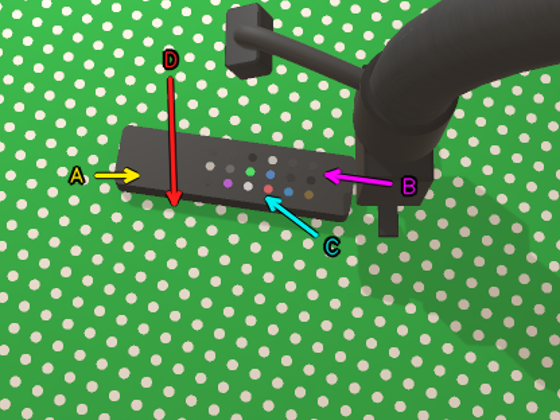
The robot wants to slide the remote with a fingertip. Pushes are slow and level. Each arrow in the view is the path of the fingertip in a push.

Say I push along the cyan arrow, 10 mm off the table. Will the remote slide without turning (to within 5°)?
No
